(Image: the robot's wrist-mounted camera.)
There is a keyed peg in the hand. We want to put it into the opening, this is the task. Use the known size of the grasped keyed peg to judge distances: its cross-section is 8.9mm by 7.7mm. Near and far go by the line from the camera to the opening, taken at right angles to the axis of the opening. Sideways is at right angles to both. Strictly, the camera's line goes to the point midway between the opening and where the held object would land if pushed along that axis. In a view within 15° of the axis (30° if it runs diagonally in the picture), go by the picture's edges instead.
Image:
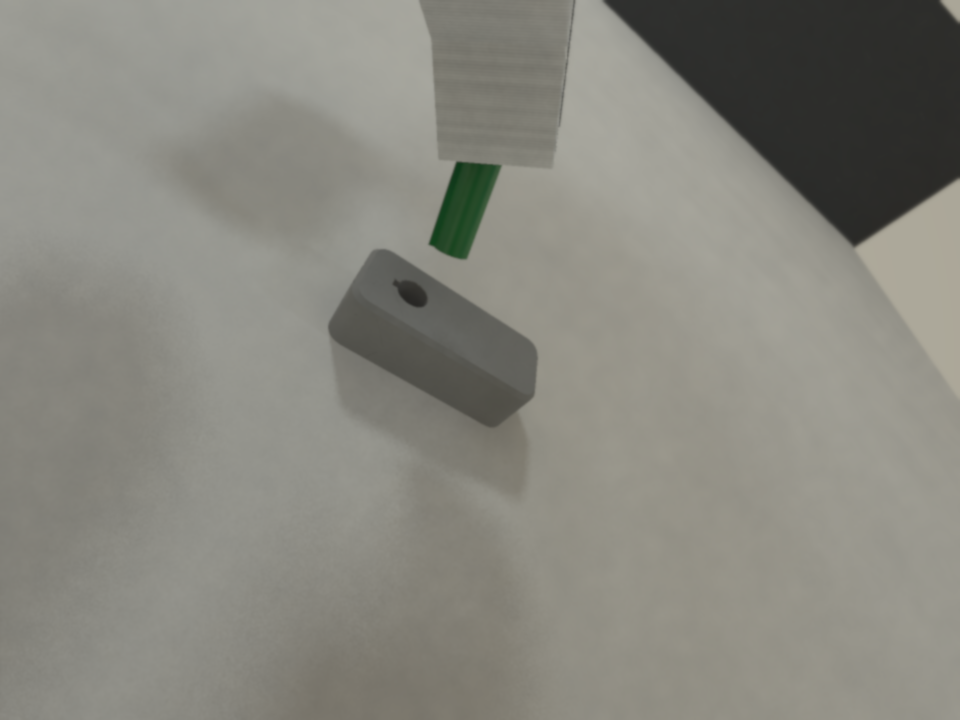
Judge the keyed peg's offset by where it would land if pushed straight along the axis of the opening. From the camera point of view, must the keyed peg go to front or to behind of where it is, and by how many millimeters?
To front, 1.0 mm
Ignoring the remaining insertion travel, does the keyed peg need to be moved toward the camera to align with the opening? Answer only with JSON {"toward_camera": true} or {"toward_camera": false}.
{"toward_camera": true}
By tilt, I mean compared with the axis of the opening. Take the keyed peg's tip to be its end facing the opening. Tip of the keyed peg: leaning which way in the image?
Right
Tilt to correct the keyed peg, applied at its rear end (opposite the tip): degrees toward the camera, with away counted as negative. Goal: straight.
18°
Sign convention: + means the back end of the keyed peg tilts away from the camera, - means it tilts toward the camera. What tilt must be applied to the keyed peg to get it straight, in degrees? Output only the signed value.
-18
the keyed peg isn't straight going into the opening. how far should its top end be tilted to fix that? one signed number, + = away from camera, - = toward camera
-18°
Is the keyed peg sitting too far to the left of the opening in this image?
No
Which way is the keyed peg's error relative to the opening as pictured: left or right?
Right
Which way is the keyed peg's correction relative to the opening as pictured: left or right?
Left
